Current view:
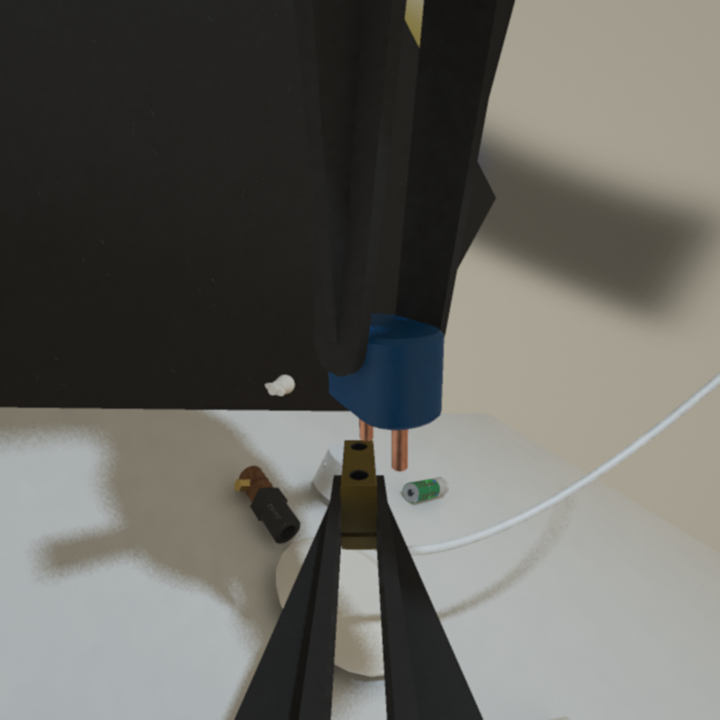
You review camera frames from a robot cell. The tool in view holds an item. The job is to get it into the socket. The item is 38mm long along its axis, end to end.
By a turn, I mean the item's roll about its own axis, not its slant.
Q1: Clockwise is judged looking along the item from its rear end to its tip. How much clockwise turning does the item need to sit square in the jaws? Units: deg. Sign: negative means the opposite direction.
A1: -16

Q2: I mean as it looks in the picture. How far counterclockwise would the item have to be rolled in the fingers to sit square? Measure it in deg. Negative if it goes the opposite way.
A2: 16

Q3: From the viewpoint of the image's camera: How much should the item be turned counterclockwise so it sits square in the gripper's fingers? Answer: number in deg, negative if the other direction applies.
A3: 16
